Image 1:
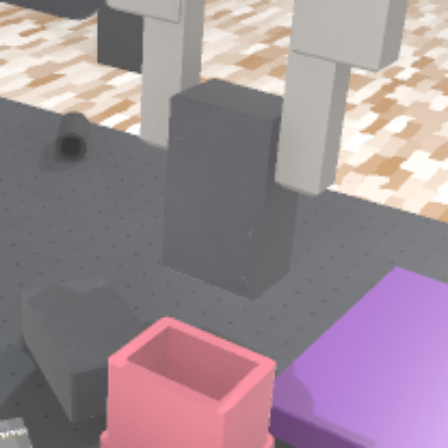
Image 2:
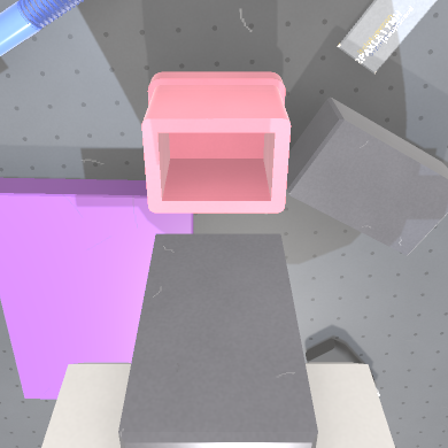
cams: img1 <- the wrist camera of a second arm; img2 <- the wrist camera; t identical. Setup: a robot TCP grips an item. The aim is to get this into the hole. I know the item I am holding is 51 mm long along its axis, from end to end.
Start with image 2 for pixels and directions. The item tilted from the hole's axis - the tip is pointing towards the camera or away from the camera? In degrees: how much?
Towards, 1°
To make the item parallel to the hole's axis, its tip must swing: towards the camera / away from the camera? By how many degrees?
Away, 1°
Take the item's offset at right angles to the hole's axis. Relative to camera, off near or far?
Far
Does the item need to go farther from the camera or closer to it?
Closer to the camera, by 16 mm.
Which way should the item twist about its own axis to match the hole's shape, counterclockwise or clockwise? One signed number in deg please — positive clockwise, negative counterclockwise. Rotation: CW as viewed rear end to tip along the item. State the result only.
0
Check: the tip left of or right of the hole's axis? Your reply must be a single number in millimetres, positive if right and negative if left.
+1
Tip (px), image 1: (225, 272)
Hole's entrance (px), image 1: (192, 361)
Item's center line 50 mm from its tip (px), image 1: (240, 102)
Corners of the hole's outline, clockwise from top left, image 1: (125, 359), (168, 325), (259, 363), (219, 401)
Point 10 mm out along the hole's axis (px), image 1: (194, 332)
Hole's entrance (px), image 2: (216, 168)
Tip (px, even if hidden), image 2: (218, 263)
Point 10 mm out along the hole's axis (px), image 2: (216, 186)
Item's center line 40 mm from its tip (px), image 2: (218, 411)
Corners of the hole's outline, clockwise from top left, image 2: (157, 132), (275, 132), (271, 201), (161, 201)
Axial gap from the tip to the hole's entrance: 22 mm
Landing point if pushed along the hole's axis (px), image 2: (218, 215)
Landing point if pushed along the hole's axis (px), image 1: (220, 335)
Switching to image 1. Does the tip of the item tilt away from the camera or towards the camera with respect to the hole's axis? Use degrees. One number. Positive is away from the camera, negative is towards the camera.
-1
